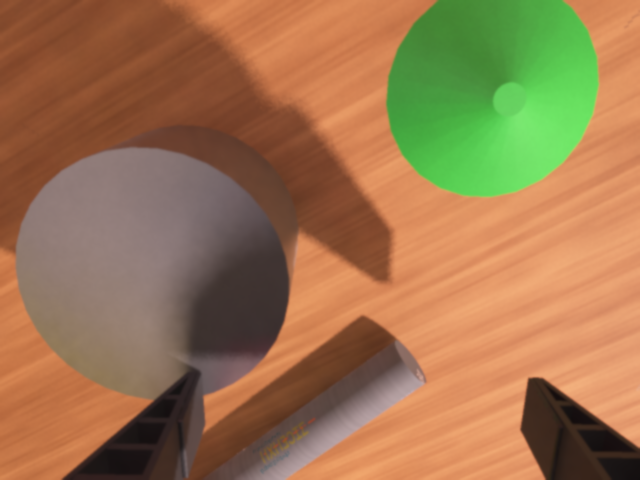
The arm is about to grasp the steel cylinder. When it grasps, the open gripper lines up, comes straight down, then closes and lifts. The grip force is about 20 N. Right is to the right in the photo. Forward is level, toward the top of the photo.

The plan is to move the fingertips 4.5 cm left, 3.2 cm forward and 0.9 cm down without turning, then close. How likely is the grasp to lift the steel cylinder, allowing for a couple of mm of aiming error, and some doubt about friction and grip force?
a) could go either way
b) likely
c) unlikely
b

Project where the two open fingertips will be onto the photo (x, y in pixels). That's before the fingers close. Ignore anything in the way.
(26, 268) and (346, 273)

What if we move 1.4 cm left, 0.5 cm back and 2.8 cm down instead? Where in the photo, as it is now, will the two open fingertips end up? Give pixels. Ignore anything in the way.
(180, 357) and (445, 361)

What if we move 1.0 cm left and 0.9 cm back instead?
(167, 426) and (480, 431)

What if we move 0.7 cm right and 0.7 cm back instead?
(232, 421) and (547, 426)
